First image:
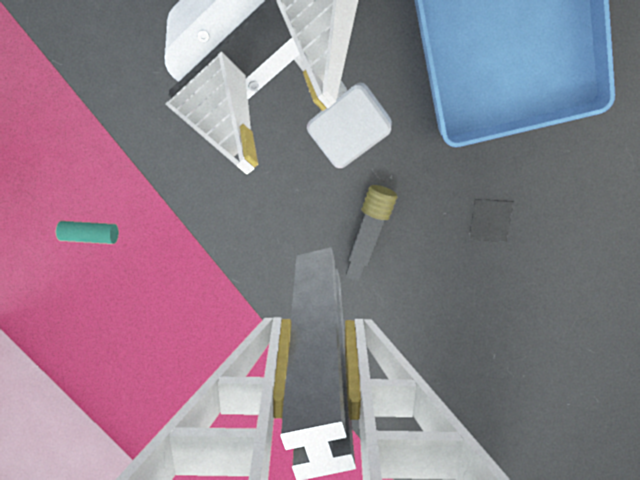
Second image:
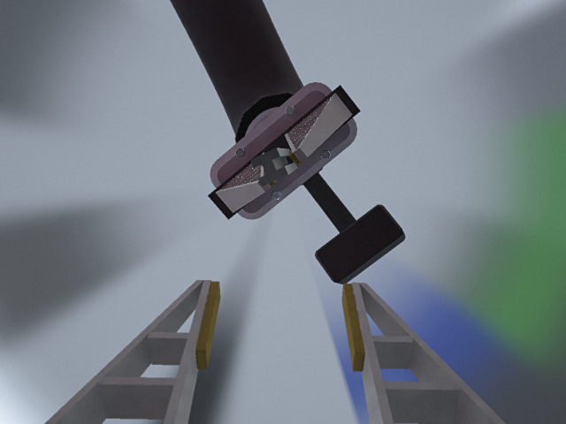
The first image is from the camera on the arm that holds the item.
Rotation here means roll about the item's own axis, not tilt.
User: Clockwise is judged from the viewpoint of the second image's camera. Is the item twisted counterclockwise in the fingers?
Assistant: no

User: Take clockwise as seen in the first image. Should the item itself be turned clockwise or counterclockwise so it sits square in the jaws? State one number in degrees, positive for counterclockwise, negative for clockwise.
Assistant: -15

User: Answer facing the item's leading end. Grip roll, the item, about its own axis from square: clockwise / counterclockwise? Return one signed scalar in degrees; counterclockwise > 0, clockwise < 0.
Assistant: -15
